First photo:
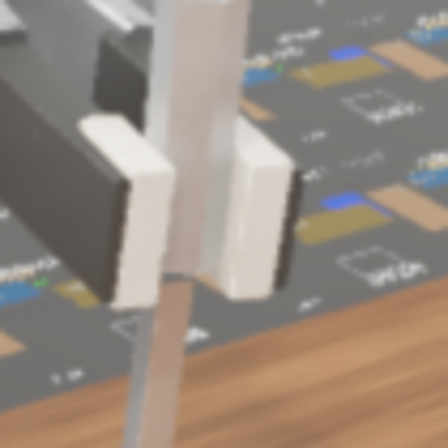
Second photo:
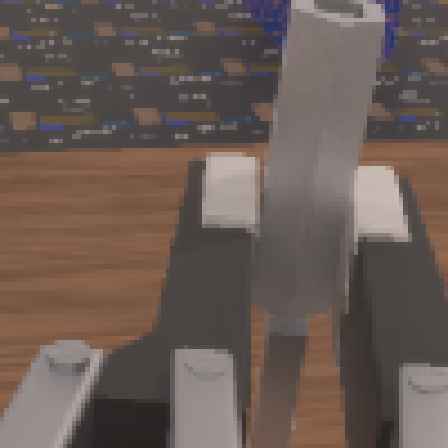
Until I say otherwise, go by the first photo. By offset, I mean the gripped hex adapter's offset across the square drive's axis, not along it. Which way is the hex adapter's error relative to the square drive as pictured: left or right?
Right
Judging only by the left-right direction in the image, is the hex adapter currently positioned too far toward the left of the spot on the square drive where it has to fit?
No
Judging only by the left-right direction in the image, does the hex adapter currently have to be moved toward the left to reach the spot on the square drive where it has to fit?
Yes
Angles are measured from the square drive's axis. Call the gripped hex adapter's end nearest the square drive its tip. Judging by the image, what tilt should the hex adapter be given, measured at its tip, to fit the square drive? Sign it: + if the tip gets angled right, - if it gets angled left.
-2°
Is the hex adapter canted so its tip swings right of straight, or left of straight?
Right
